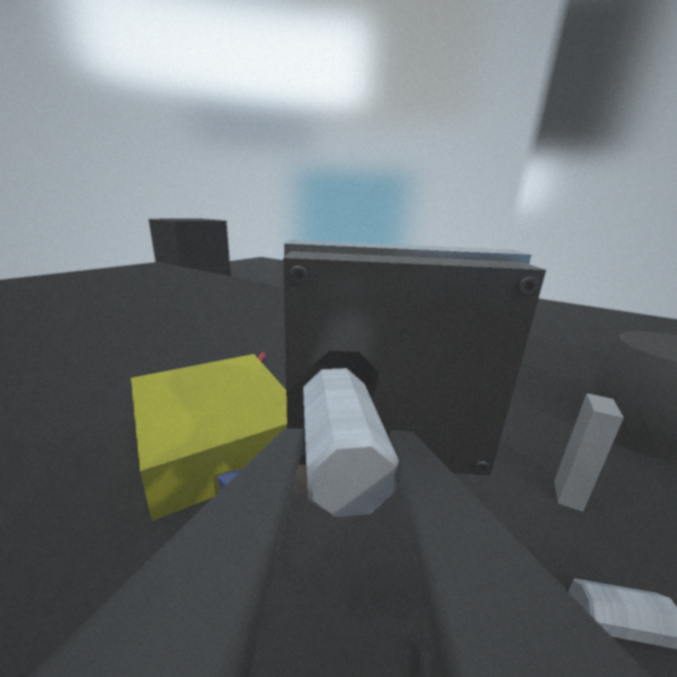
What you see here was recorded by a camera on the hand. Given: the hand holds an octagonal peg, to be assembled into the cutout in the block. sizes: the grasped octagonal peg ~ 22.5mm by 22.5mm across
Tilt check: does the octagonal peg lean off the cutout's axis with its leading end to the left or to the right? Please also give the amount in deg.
8 degrees left
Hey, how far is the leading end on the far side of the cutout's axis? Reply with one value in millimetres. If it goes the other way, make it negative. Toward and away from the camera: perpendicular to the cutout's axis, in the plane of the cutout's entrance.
2
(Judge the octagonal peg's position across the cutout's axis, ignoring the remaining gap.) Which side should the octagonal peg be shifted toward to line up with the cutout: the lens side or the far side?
the lens side
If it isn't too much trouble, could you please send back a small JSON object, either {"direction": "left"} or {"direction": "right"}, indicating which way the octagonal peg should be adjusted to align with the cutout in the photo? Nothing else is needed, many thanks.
{"direction": "right"}
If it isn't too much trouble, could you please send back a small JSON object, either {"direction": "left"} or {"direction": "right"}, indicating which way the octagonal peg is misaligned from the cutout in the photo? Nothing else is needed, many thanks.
{"direction": "left"}
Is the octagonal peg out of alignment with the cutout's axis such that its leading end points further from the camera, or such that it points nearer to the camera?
further
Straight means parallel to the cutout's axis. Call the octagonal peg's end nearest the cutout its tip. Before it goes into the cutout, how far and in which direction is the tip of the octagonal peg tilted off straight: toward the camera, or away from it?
5° away from the camera
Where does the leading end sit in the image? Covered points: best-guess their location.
[333, 395]
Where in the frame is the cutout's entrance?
[343, 382]
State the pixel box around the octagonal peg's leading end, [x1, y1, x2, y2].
[307, 370, 360, 419]
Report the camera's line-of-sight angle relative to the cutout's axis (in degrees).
29
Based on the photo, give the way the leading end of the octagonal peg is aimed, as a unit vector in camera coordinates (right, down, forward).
[-0.12, -0.30, 0.95]
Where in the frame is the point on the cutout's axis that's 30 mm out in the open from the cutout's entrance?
[341, 430]
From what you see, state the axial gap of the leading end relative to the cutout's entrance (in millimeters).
7
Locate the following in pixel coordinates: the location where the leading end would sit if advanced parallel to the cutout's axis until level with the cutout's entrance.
[334, 386]
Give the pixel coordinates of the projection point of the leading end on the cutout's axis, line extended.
[342, 391]
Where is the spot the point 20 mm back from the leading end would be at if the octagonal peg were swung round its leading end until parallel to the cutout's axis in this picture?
[331, 428]
